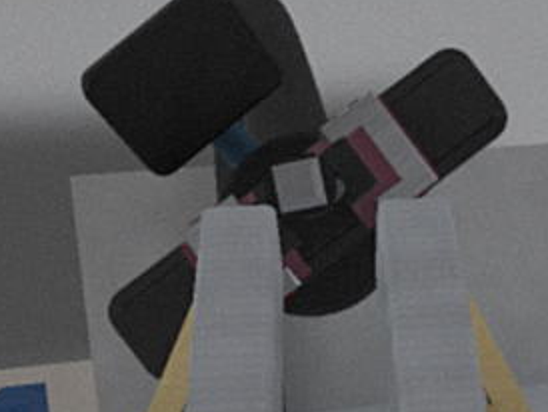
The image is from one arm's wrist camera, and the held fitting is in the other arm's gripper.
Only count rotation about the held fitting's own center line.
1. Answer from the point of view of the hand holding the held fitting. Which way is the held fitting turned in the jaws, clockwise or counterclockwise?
counterclockwise
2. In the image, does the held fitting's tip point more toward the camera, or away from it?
toward
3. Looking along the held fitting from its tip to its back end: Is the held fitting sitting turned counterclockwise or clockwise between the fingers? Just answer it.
clockwise
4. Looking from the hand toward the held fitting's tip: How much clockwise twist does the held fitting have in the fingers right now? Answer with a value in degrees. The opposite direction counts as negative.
-25
